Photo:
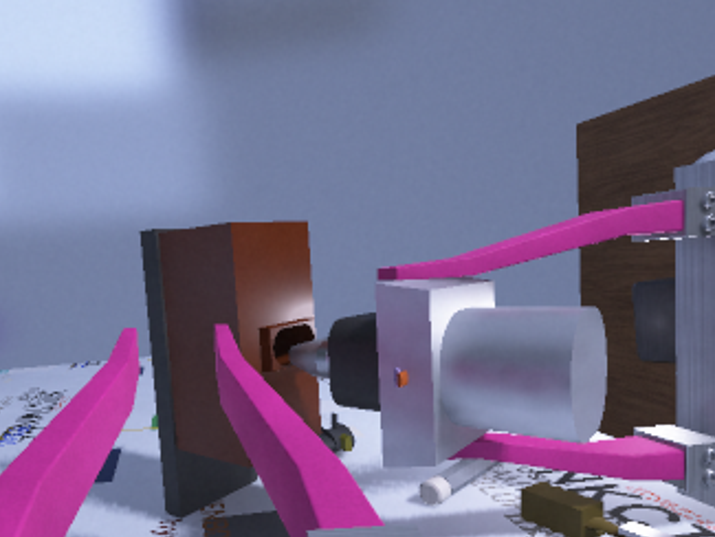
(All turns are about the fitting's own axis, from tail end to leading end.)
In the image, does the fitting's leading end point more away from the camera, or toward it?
away
